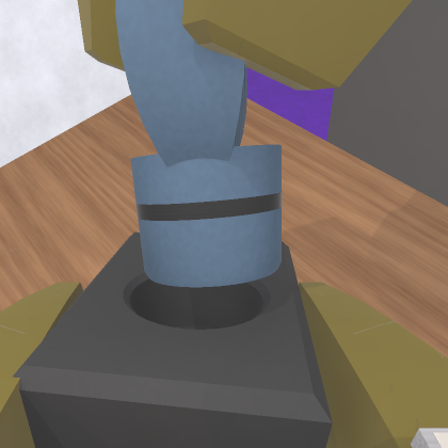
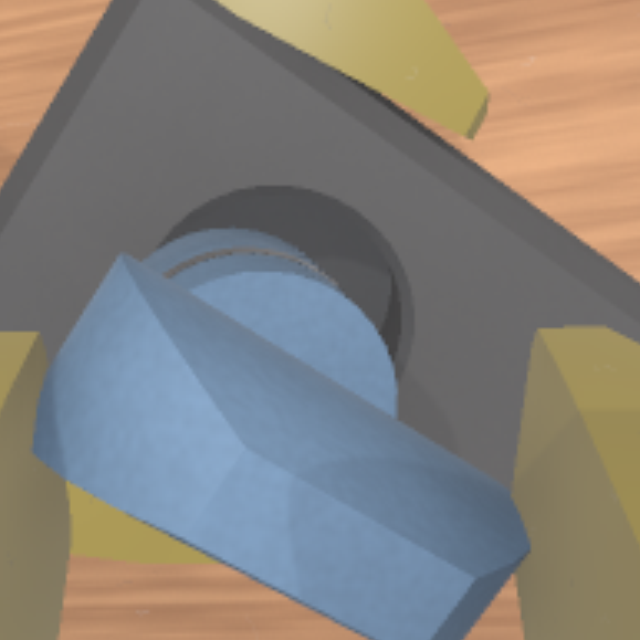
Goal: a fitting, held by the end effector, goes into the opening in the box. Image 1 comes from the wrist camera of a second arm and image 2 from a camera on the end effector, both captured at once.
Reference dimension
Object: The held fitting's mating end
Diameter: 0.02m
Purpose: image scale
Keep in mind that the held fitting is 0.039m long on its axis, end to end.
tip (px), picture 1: [212, 269]
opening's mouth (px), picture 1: [196, 291]
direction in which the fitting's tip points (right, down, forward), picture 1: [0.08, 0.93, 0.35]
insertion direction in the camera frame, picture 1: [-0.02, 0.86, 0.51]
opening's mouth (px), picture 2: [275, 325]
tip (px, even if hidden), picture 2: [225, 348]
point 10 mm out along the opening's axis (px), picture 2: [274, 362]
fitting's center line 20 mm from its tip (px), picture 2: [269, 433]
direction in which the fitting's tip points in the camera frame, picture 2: [-0.21, -0.37, 0.90]
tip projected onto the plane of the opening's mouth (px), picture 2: [228, 329]
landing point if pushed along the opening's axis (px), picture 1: [210, 301]
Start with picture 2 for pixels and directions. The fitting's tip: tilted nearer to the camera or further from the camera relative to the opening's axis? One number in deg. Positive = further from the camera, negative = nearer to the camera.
1.9
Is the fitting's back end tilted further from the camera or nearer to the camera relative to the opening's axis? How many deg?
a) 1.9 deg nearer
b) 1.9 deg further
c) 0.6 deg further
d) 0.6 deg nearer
a
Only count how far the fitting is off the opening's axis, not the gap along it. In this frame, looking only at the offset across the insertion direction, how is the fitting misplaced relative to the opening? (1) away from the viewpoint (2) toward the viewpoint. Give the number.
1
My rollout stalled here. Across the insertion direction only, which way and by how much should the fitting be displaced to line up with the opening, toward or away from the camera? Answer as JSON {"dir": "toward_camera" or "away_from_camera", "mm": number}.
{"dir": "toward_camera", "mm": 0.7}
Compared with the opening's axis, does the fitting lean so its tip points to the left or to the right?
left
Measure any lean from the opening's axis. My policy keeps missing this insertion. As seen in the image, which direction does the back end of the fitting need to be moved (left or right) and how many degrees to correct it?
Left, 10.9 degrees
